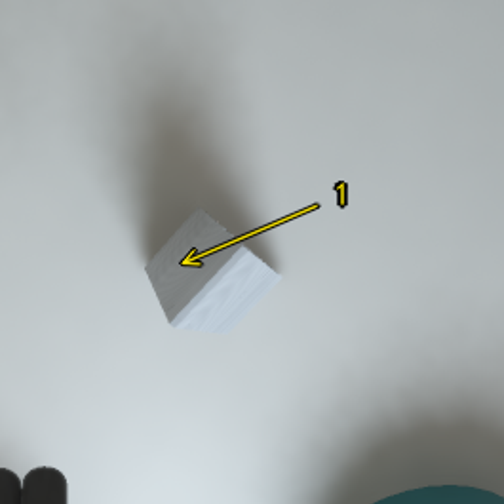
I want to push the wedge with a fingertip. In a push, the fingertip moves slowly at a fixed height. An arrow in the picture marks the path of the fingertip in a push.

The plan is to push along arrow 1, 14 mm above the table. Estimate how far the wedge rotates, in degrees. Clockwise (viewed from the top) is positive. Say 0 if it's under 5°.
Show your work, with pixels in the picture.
The push goes from (317, 205) to (183, 263).
In the picture, it goes mostly left.
The center of mass is at (212, 277).
The push's line passes above the center of mass.
Pushing left, above the center of mass, turns it counterclockwise.
Answer: -29
